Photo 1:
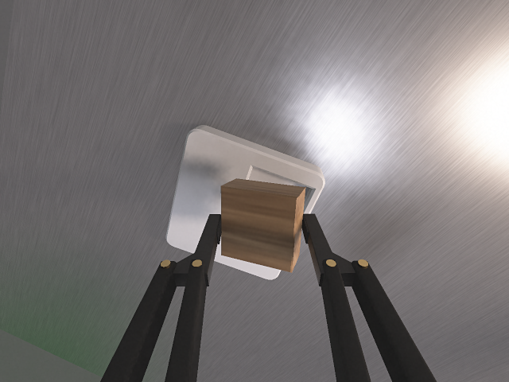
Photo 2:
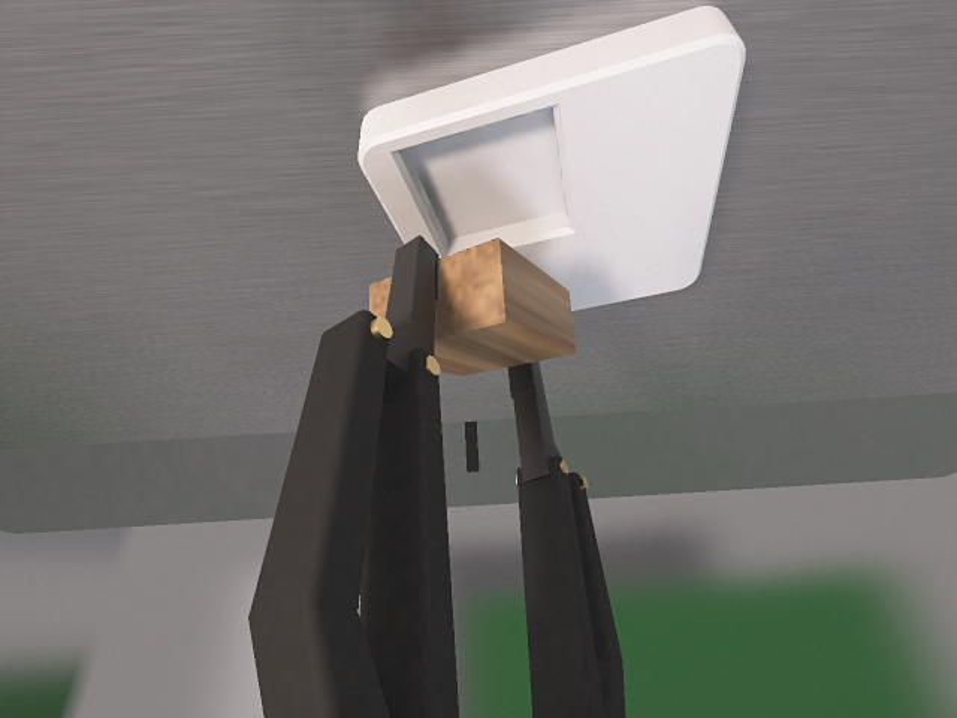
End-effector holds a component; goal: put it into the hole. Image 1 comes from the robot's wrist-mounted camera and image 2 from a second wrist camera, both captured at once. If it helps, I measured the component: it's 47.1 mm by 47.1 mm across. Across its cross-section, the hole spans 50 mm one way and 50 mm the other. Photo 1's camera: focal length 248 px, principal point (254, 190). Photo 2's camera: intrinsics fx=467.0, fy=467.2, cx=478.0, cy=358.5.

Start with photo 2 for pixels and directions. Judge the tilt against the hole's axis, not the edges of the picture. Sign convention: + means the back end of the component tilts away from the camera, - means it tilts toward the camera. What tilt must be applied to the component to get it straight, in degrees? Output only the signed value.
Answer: -16.8
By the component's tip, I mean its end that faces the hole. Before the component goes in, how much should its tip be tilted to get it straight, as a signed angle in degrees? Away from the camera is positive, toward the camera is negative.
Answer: +16.8°
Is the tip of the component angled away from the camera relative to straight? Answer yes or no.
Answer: no
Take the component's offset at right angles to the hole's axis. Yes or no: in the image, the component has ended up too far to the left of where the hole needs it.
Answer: Yes
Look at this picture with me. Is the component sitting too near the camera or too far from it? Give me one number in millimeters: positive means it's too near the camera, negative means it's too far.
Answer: -5.6 mm
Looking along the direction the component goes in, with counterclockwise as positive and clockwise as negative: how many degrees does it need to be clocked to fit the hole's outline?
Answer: -18.9°
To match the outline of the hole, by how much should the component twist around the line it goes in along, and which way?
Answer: Clockwise, 18.9°.
